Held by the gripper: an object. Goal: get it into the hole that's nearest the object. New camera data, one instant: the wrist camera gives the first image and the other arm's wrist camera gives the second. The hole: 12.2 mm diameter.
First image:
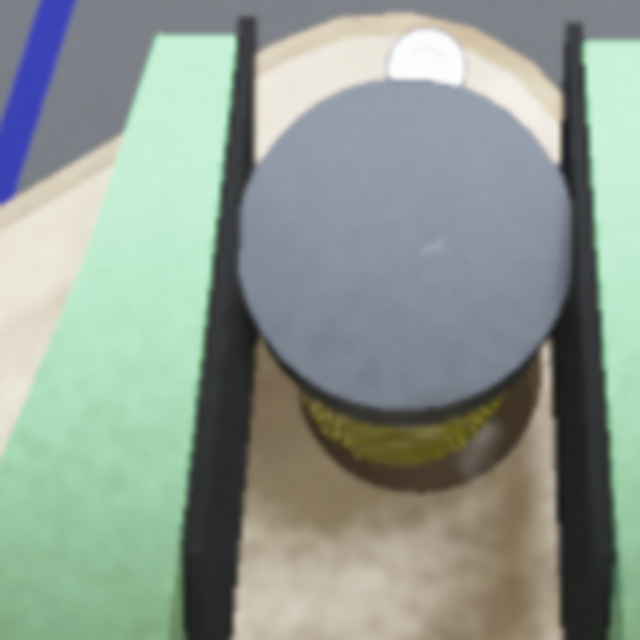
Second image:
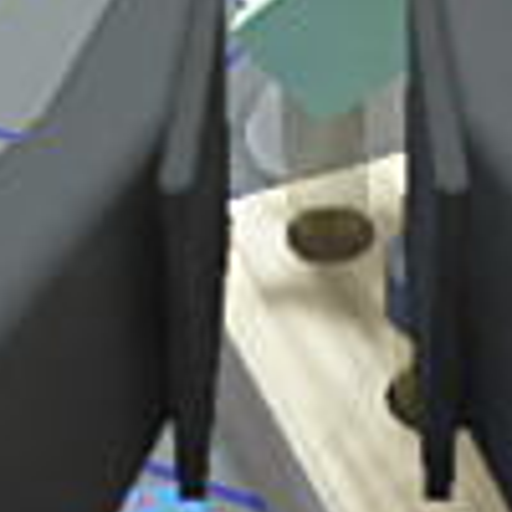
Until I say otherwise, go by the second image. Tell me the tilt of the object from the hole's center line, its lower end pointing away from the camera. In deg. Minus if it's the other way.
0

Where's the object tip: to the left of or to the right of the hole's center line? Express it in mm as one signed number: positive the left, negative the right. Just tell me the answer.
0.1

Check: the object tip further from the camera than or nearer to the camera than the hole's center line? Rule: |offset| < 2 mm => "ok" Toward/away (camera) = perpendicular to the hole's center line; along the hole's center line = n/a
ok

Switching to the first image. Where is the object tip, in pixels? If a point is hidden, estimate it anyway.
(403,359)

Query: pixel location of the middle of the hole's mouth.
(419,368)

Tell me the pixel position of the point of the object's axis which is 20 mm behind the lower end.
(405,306)

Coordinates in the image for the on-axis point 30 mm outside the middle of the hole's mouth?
(421,286)

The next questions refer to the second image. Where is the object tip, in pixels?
(327,215)

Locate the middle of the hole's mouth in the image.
(329,234)

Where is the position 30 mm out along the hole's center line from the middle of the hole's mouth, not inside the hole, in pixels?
(322,43)

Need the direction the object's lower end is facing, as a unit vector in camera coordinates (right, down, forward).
[0.03, 0.80, 0.60]

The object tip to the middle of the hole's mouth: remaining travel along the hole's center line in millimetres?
3.9 mm

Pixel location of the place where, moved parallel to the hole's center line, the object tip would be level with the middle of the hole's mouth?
(328,238)

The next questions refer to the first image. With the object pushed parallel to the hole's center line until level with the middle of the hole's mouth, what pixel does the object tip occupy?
(404,368)
